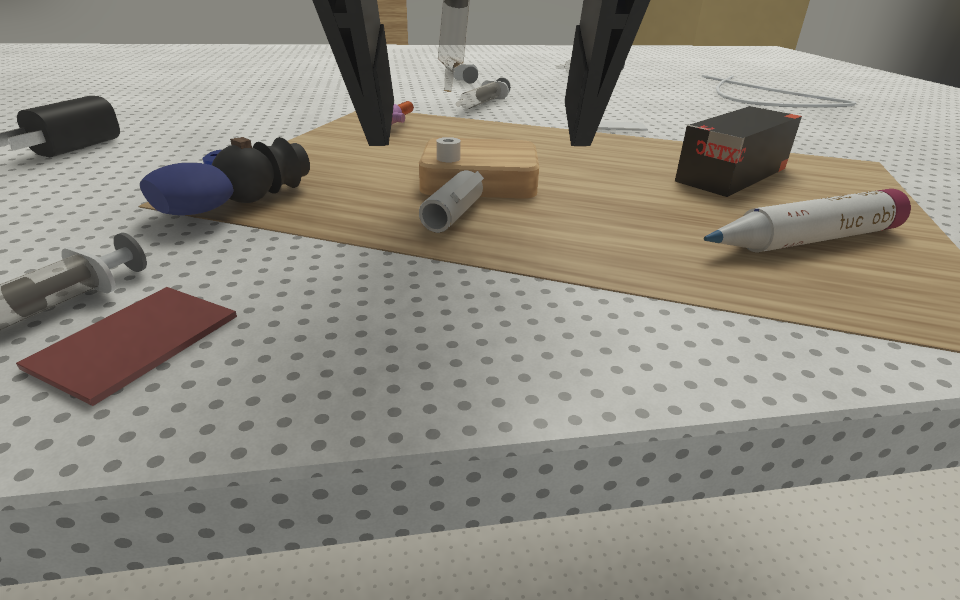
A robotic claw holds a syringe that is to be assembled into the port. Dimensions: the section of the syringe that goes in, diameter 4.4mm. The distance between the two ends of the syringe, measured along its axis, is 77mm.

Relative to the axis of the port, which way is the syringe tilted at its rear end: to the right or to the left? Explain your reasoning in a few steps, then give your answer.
Leading end at [447, 90]
30 mm back along its center line: [454, 23]
If it were straight, that would be at [447, 18]
The difference has a component of 7.0 px to the right
At about 2.23 px/mm, that's 7.0 / 2.23 = 3.1 mm
Its rear end leans asin(3.1 / 30) = 6° that way, so its leading end points to the left
Answer: right

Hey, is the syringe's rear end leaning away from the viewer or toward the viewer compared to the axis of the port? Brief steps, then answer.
If it were straight, the syringe would be seen about 79° from end-on
It's seen about 104° from end-on
Its rear end leans 104 - 79 = 25° away from the viewer, so its leading end points toward the viewer
Answer: away

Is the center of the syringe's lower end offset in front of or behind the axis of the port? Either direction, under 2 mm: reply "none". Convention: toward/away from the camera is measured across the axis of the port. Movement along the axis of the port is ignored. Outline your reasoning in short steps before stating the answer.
Leading end at [447, 90], port at [448, 140]
Gap along the axis ≈ 22.0 mm
Pushed straight in, it lands at [448, 138]
Its miss has a component of 2.2 px away from the viewer
Scale that way ≈ 0.58 px/mm
Offset = 2.2 / 0.58 = 3.8 mm
Answer: behind

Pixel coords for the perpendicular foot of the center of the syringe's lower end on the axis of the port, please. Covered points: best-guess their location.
[448, 92]
